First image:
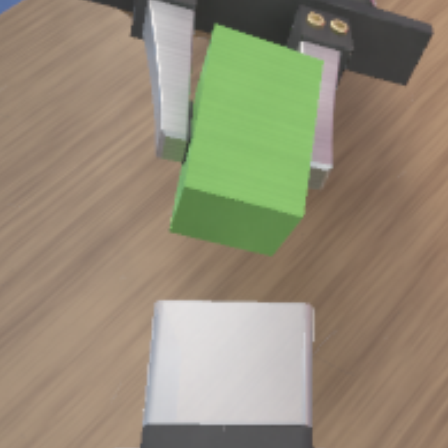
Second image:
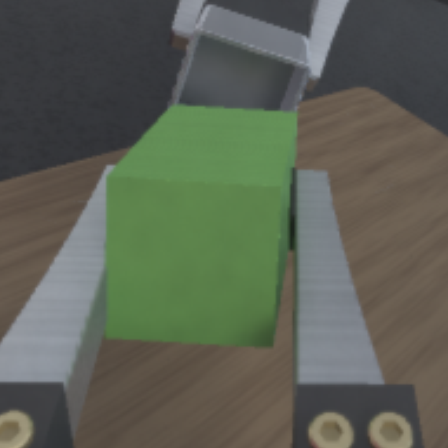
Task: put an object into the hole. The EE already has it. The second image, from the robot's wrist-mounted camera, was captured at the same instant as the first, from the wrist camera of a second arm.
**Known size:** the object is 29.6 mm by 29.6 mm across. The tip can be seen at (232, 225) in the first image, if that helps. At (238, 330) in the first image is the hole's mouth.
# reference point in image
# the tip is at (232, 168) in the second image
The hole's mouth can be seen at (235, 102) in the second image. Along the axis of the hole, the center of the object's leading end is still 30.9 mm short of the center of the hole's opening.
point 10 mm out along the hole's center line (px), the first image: (240, 292)
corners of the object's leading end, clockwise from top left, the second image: (172, 104), (297, 112), (291, 231), (169, 223)
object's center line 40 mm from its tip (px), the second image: (198, 246)
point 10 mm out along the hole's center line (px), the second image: (232, 116)
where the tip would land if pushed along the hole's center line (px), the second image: (241, 117)
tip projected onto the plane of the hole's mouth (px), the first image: (226, 335)
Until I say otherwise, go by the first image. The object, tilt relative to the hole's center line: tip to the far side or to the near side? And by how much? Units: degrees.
far side, 6°
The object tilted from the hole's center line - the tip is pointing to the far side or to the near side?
far side
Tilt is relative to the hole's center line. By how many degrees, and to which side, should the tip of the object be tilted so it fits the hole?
6° to the right
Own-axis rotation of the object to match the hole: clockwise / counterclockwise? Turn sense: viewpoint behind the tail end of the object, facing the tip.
clockwise
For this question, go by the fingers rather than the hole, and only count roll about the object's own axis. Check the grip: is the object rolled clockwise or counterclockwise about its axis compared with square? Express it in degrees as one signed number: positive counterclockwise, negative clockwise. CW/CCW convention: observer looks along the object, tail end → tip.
0
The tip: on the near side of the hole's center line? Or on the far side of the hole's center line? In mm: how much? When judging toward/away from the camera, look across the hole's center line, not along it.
far side, 4.0 mm
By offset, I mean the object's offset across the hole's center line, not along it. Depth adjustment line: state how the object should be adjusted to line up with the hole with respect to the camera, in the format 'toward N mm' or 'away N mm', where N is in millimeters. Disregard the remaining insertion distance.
toward 4.0 mm
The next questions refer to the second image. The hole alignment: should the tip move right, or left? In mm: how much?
left, 2.6 mm
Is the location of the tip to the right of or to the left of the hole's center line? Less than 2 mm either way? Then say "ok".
right
